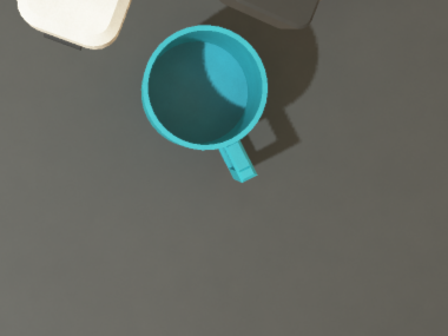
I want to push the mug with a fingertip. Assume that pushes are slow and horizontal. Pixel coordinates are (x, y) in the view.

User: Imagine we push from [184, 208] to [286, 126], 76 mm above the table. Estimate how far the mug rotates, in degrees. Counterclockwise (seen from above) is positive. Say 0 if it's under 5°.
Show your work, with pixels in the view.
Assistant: In the view, it goes mostly right.
The center of mass is at [203, 97]. Projected to the push's height, it's at [207, 96].
The push's line passes below the center of mass.
Pushing right, below the center of mass, turns it counterclockwise.
Answer: 43
